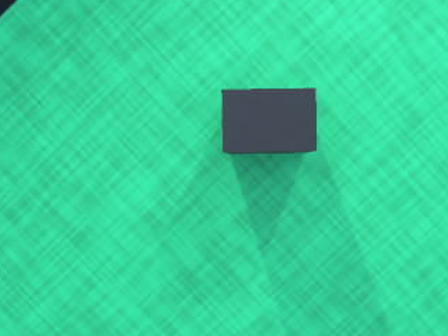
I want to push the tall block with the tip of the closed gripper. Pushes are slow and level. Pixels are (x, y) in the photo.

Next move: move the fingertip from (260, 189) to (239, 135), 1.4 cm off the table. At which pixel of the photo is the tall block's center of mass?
(268, 124)

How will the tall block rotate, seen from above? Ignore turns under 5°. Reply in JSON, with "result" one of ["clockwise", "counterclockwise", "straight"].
{"result": "clockwise"}
